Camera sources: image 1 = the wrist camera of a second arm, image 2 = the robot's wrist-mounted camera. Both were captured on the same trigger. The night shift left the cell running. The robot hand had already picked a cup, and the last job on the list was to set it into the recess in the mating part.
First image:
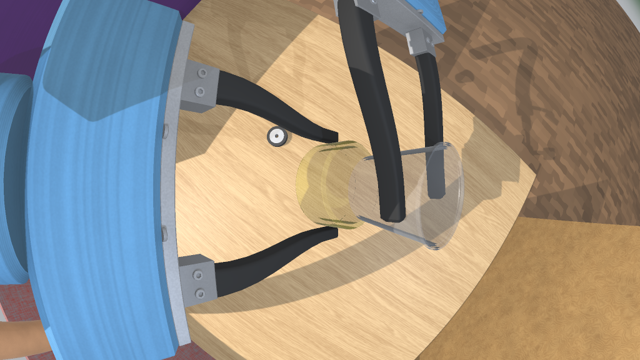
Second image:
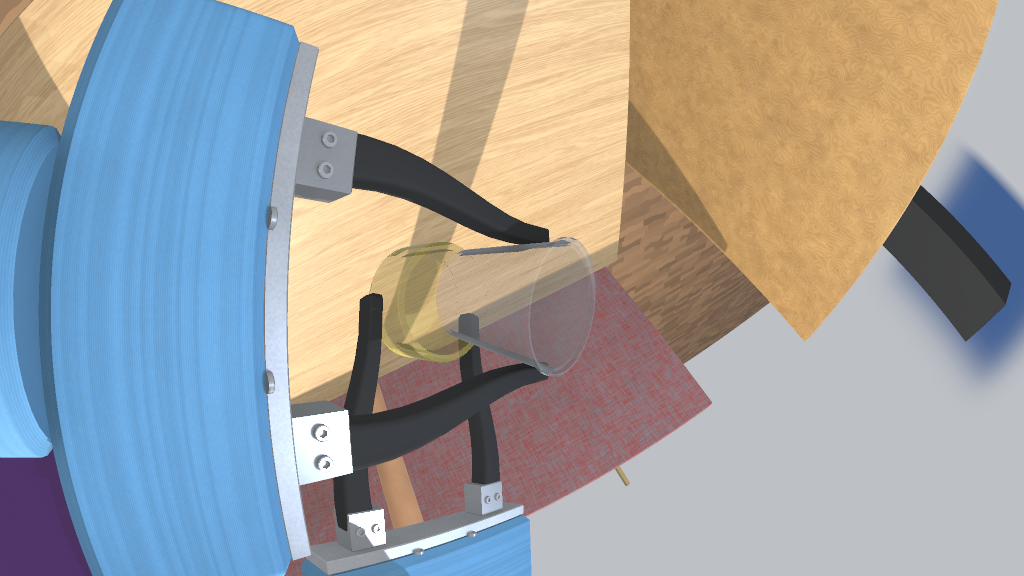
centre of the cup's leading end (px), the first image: [371, 188]
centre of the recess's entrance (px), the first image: [353, 184]
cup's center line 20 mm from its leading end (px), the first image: [398, 191]
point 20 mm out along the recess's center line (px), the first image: [380, 185]
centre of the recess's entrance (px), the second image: [447, 302]
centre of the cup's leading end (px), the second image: [468, 294]
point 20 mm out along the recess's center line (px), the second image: [478, 302]
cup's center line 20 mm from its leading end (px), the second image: [503, 299]
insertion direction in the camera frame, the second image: [-0.79, 0.02, 0.62]
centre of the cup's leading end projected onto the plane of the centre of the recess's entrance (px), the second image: [451, 294]
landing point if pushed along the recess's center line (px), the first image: [357, 188]

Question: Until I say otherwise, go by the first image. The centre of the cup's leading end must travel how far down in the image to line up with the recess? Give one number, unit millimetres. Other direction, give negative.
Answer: -2.4

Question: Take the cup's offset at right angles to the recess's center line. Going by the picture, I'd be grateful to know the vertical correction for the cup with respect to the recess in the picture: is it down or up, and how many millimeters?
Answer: Up, 2.4 mm

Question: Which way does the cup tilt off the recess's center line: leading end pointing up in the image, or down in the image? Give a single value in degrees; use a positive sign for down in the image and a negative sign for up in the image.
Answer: -4

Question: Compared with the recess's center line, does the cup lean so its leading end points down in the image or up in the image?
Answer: up

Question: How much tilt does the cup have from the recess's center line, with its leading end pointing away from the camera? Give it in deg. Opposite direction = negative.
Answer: 6

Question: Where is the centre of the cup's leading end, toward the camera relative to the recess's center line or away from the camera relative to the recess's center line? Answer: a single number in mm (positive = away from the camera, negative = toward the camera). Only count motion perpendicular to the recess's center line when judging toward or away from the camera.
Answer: 4.0

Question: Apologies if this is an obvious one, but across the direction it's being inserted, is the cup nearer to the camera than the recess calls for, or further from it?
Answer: further

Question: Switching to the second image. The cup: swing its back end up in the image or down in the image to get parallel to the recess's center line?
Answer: up
